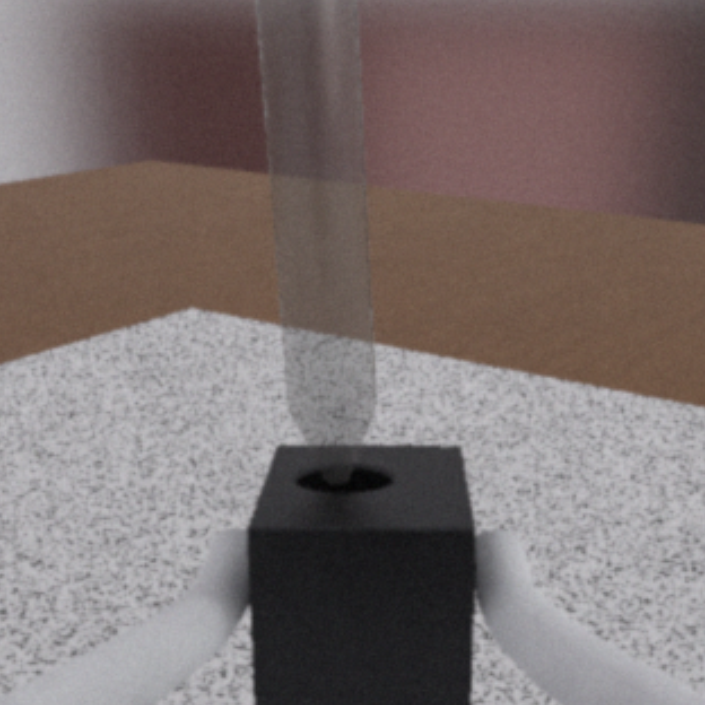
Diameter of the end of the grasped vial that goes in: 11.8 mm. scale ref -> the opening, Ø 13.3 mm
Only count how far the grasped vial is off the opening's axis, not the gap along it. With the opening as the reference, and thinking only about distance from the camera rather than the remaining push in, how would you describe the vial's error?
Closer to the camera than the target
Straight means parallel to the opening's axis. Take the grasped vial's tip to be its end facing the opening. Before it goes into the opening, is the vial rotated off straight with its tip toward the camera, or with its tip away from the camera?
It's rotated with its tip away from the camera.
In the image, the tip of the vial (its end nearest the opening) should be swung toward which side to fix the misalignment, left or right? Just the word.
left
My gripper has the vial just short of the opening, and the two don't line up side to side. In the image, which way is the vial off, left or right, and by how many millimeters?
Left, 1.0 mm
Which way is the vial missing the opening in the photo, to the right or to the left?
It's missing it to the left.
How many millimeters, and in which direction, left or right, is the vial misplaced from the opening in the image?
1.0 mm, left
